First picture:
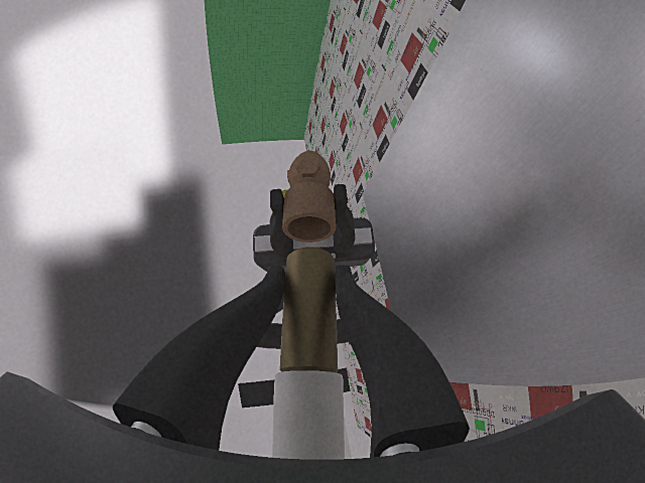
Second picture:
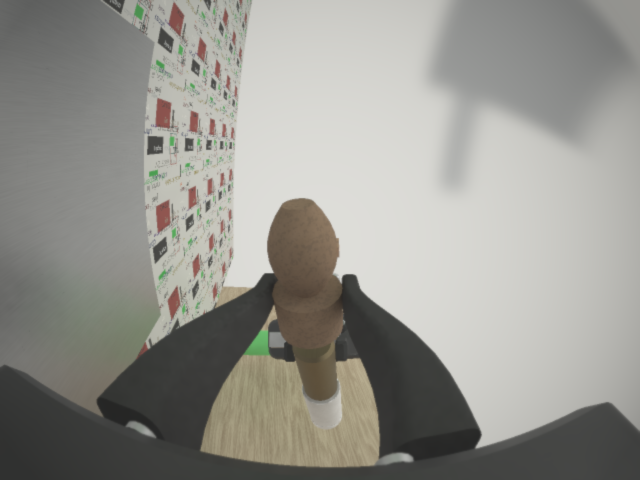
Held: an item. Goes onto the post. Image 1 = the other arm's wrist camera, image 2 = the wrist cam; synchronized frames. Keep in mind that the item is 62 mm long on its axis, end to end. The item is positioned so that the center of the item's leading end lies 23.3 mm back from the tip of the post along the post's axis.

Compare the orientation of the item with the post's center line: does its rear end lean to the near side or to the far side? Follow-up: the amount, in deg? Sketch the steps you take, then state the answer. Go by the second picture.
If it were straight, the item would be seen about 39° from end-on
It's seen about 44° from end-on
Its rear end leans 44 - 39 = 5° to the far side, so its leading end points to the near side
Final answer: far side, 5 degrees
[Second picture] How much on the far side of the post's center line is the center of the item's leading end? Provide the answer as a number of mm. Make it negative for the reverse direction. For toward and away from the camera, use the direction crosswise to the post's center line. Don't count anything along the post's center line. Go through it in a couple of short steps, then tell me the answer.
The second picture: leading end at (311, 325), post at (313, 343)
The first picture: leading end at (309, 229), post at (310, 258)
Let g be the gap along the axis, d the offset away from the second picture's camera, and s the offset to the right in the second picture
s ≈ 0.6 mm
In the second picture it looks 8.9 mm out along the axis: 0.58 g + 0.82 d = 8.9
In the first picture it looks 16.6 mm out along the axis: 0.84 g + 0.54 d + 0.06 s = 16.6
Solving: g = 23.4 mm, d = -5.7 mm
Final answer: -5.7
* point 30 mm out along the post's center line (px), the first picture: (311, 214)
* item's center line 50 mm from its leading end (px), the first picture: (309, 167)
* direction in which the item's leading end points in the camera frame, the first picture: [0.02, 0.86, -0.51]
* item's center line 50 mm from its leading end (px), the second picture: (300, 231)
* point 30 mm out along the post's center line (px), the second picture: (306, 308)
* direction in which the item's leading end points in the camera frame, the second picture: [0.06, 0.88, 0.47]
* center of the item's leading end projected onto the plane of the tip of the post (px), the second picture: (315, 351)
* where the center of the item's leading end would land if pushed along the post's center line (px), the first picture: (308, 263)
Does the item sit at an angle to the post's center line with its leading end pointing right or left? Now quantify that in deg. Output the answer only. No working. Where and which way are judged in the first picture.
right, 1 degree
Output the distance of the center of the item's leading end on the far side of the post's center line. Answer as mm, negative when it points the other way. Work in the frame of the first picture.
+5.4
